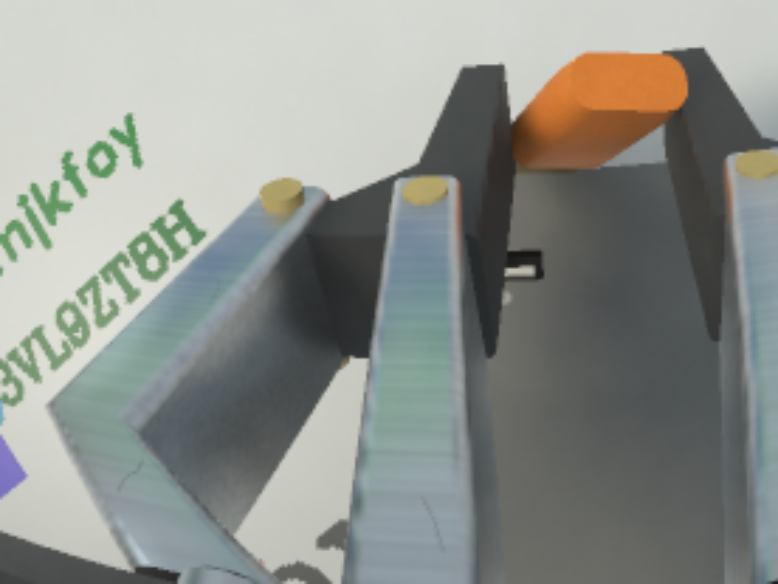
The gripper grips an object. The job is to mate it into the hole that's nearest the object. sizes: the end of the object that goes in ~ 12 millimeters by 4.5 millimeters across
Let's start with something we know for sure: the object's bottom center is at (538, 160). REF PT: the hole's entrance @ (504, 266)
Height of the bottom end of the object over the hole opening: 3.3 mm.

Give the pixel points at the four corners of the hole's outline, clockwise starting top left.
(465, 252), (542, 249), (543, 279), (466, 282)

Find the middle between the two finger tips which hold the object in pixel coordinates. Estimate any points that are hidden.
(587, 111)

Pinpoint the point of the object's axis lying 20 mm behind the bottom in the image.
(575, 129)

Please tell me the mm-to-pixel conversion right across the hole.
6.1

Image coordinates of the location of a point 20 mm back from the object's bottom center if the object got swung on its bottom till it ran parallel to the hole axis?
(535, 130)

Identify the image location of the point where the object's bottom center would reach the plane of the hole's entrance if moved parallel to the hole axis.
(538, 164)

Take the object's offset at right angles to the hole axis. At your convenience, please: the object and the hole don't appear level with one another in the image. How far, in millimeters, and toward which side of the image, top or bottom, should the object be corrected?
Toward the bottom, 17.3 mm

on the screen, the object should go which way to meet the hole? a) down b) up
a

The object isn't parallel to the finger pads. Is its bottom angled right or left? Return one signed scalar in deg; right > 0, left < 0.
-20

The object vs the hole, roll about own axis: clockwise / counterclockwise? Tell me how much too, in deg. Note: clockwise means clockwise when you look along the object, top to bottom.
0°

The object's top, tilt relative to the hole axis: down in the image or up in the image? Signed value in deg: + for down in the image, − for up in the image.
-1

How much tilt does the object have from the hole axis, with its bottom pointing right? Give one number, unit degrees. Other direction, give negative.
-16

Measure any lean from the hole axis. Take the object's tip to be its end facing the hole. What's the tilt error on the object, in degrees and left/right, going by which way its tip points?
16° left
